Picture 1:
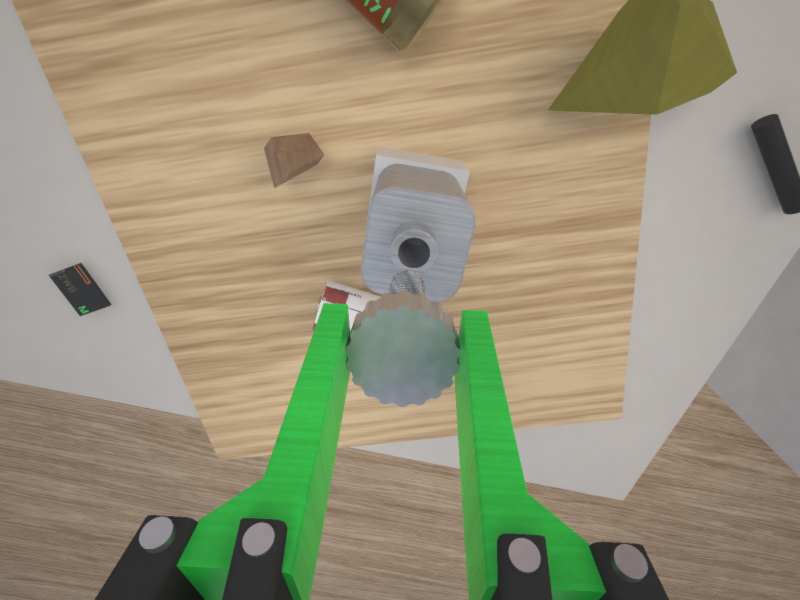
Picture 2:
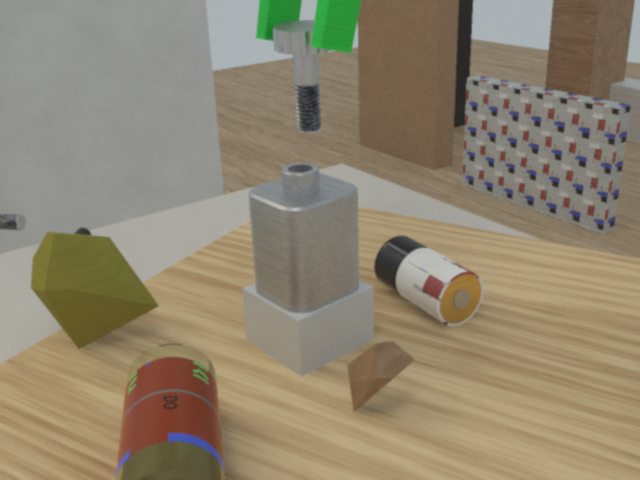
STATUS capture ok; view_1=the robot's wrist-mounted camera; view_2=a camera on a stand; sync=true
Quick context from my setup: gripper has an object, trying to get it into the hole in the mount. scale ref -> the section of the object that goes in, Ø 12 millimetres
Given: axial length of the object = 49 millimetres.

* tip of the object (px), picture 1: [407, 285]
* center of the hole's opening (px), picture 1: [414, 253]
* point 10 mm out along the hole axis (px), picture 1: [414, 262]
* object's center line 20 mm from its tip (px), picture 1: [405, 309]
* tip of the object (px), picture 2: [309, 129]
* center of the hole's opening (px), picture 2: [300, 168]
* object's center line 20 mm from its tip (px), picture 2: [307, 89]
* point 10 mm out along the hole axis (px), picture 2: [299, 148]
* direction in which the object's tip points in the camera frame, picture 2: [0.04, 0.89, 0.45]
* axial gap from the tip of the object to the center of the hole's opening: 19 mm
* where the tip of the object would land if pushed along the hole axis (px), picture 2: [310, 166]
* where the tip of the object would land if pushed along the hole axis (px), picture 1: [407, 265]
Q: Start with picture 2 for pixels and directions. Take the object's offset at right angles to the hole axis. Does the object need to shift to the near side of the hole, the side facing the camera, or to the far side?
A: near
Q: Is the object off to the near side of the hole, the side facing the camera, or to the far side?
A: far
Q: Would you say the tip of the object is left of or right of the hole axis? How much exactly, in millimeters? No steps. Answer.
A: 5 mm right
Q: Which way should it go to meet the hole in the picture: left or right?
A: Left
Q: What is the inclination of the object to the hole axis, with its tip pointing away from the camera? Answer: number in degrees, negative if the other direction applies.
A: 3
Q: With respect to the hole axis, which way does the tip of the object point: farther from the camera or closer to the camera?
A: farther
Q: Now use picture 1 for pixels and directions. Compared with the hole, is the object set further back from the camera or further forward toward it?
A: Further back
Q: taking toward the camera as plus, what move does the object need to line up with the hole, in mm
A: +5 mm
